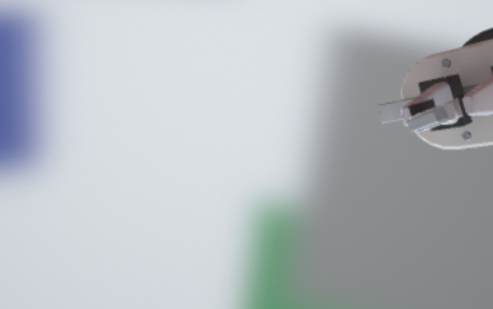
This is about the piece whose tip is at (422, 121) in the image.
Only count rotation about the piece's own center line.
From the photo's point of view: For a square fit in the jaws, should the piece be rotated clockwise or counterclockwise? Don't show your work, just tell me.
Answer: Clockwise

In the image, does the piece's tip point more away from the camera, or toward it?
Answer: Toward
